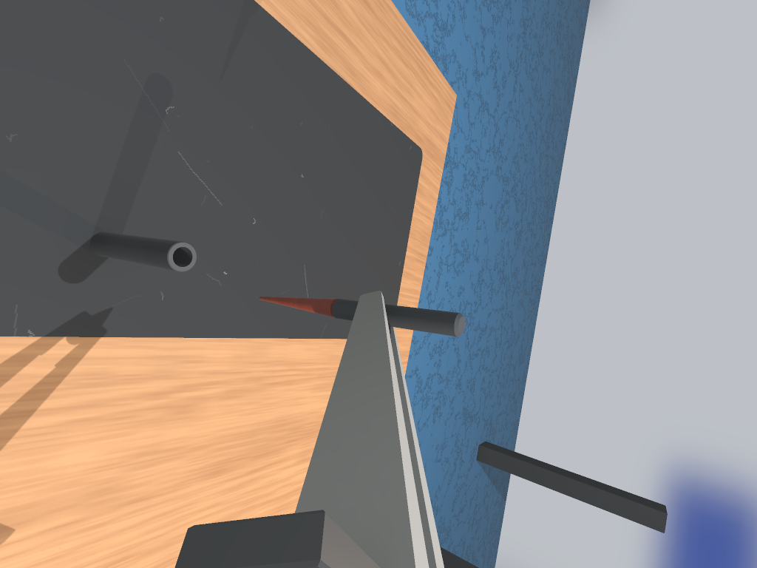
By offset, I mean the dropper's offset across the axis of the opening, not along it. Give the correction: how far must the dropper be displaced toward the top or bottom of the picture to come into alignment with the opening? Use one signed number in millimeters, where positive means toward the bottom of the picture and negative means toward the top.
-11.9 mm

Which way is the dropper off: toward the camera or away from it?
Away from the camera, 25.7 mm.

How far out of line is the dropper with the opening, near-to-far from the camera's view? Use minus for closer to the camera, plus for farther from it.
+25.7 mm

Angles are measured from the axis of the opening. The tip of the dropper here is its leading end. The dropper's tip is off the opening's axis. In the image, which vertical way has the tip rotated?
Down

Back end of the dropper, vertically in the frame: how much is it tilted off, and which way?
3°, up

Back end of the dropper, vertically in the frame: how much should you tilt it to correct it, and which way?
3°, down
